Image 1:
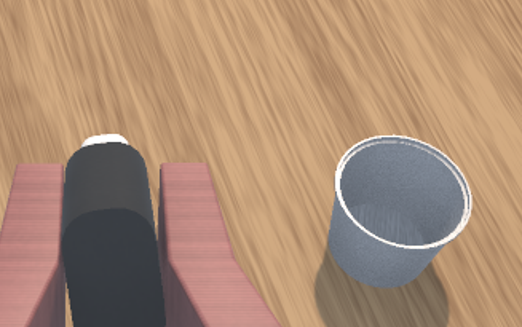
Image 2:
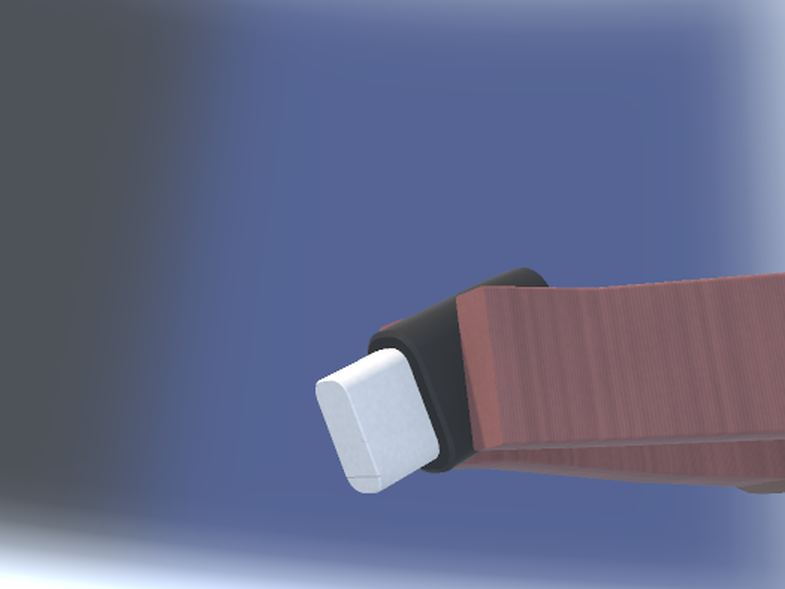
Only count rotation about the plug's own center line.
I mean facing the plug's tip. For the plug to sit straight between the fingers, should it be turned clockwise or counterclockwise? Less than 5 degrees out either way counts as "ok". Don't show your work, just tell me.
Counterclockwise

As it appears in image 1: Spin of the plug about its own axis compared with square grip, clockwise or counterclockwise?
Counterclockwise
